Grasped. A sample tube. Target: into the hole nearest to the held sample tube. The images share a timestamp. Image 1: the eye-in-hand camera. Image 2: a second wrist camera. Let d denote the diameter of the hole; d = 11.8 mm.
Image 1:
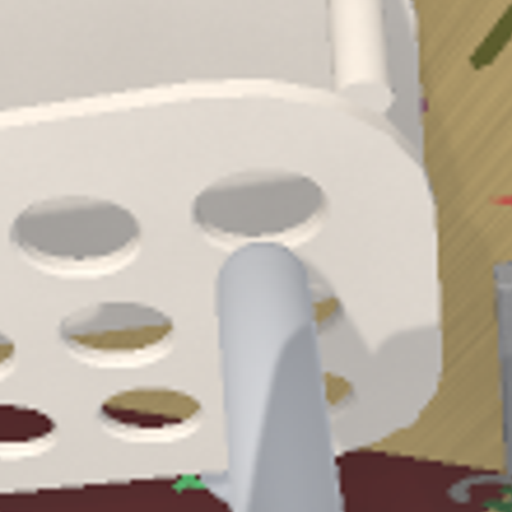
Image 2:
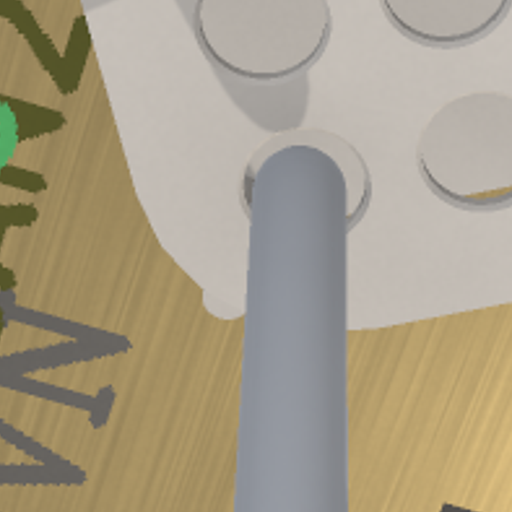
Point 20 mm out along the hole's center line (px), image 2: (299, 303)
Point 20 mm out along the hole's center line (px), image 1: (267, 401)
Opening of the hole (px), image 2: (304, 187)
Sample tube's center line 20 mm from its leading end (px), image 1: (274, 399)
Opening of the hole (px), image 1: (259, 213)
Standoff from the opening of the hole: 2.3 mm

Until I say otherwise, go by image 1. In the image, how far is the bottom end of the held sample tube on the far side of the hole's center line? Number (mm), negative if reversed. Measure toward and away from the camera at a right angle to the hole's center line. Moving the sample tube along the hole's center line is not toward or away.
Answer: 4.3

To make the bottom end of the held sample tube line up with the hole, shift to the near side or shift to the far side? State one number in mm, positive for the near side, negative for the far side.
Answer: 4.3

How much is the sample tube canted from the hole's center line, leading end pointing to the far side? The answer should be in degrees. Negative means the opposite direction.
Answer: 19
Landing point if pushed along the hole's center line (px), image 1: (259, 241)
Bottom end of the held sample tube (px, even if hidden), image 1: (259, 262)
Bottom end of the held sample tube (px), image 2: (300, 158)

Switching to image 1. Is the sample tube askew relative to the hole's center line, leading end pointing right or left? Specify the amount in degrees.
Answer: 2° left

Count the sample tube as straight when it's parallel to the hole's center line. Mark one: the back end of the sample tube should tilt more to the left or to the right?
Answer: left
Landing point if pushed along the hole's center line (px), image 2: (301, 147)

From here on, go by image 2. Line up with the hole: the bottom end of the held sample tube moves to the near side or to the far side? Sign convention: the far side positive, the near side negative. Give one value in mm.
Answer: 4.3
